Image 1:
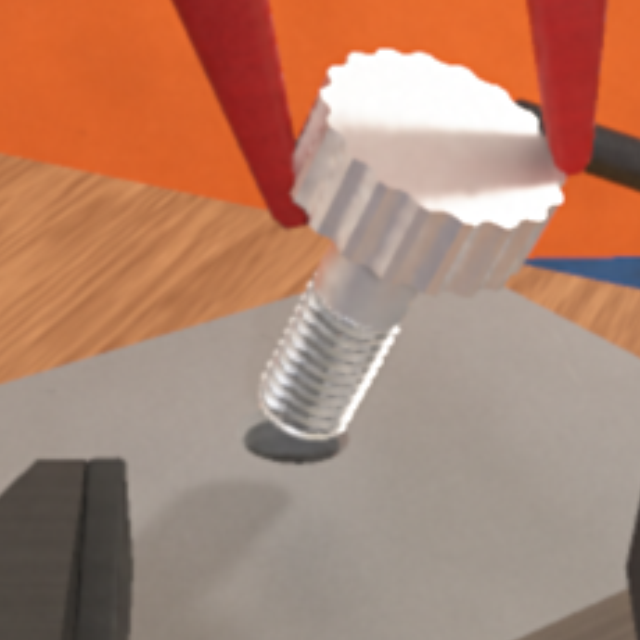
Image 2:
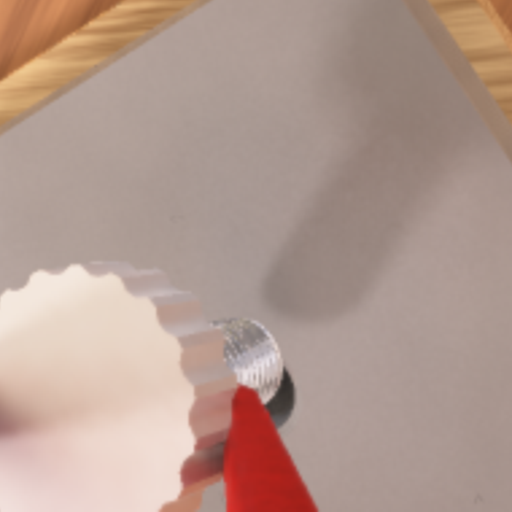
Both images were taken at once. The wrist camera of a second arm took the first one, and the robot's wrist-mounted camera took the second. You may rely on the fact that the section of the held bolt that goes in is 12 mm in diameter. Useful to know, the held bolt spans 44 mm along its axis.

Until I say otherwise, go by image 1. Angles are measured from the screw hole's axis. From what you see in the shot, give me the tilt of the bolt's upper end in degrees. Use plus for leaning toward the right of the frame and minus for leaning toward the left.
18°
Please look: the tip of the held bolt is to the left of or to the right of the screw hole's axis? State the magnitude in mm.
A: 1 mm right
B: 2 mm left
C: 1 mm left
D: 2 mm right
A
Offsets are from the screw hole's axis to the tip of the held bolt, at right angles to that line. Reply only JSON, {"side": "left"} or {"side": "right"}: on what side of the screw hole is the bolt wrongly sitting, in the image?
{"side": "right"}
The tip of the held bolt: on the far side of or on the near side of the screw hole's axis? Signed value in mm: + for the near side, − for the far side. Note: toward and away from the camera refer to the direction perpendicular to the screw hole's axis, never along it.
+9
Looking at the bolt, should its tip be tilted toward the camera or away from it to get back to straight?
toward
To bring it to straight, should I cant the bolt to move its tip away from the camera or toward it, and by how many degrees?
Tip toward the camera, 14°
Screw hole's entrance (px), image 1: (292, 435)
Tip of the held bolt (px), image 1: (300, 406)
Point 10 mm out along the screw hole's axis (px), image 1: (297, 366)
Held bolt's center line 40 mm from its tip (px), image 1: (431, 160)
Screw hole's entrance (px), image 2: (249, 395)
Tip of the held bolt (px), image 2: (243, 362)
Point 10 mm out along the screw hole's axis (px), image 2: (238, 429)
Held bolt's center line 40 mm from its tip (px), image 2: (91, 402)
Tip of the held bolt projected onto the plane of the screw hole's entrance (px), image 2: (252, 335)
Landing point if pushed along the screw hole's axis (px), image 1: (295, 469)
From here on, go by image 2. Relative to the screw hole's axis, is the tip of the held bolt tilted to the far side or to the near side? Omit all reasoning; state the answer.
Far side
